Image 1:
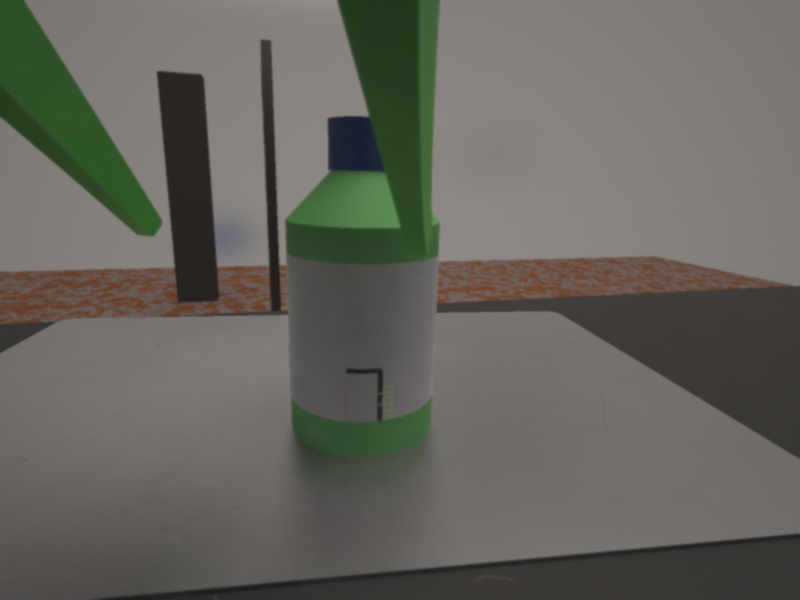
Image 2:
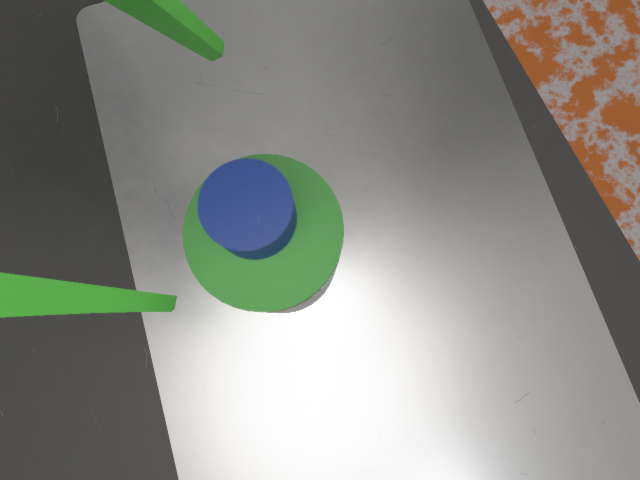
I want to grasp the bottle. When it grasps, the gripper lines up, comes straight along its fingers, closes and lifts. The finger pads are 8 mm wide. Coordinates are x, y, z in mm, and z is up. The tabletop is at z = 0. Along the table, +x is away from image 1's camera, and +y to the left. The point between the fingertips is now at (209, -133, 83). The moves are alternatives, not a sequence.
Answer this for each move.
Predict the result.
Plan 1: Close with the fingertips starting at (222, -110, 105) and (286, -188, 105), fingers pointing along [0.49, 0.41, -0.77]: It's held firmly, and lifts cleanly.
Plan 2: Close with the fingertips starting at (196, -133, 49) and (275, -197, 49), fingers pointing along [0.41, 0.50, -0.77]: It's held firmly, and lifts cleanly.
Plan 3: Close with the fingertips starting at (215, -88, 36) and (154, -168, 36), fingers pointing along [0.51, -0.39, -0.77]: The fingers miss it, and close on air.
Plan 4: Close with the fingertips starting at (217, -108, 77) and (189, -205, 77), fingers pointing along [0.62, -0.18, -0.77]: It slips out as the fingers close.
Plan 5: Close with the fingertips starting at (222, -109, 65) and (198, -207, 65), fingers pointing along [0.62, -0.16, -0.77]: It slips out as the fingers close.
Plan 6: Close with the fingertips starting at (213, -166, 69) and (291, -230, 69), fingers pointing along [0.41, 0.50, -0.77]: A finger hits the bottle on the way in.
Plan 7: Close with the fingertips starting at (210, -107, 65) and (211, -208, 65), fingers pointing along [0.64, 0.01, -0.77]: It slips out as the fingers close.
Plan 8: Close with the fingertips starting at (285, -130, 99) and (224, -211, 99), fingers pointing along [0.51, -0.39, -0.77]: It's held firmly, and lifts cleanly.
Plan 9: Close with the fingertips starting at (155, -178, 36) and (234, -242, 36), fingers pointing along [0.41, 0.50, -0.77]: The fingers miss it, and close on air.
